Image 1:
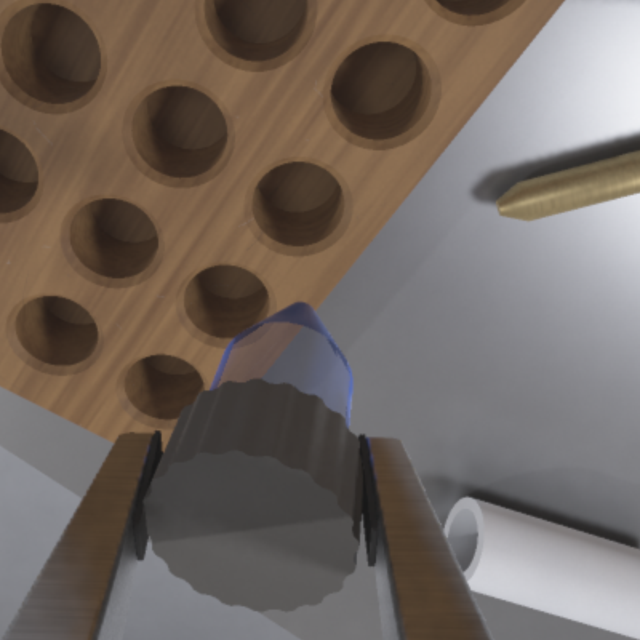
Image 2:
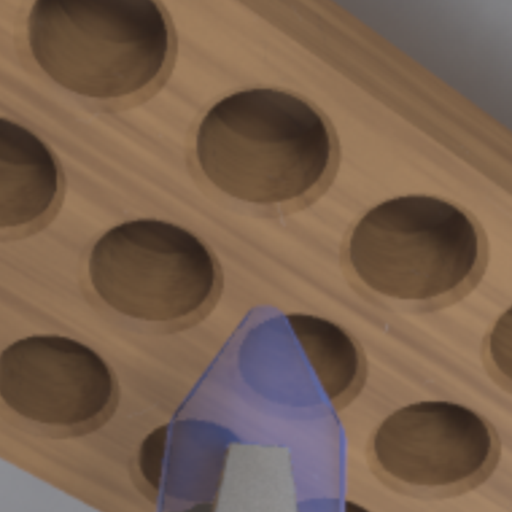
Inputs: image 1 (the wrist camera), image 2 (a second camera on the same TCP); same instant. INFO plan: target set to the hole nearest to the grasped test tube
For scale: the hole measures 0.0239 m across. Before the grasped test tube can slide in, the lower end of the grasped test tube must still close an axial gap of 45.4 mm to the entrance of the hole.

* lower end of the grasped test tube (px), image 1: (301, 314)
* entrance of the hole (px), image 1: (298, 208)
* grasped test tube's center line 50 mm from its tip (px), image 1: (253, 510)
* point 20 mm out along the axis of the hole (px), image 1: (299, 243)
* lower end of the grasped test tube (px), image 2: (265, 319)
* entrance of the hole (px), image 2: (262, 153)
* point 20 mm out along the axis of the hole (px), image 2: (255, 217)
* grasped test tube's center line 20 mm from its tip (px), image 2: (257, 433)
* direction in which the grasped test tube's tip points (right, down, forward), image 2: [0.04, -0.61, 0.79]
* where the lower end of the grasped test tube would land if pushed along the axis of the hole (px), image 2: (278, 154)
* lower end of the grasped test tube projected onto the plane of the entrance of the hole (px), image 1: (297, 218)

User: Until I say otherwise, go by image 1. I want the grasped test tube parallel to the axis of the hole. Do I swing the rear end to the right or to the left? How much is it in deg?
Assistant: right, 8°

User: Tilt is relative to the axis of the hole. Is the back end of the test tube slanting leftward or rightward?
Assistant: It slants leftward.

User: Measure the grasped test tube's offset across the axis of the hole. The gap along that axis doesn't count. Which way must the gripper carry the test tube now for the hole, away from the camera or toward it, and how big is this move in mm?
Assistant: Toward the camera, 2.9 mm.

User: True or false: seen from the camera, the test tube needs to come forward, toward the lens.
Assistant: True
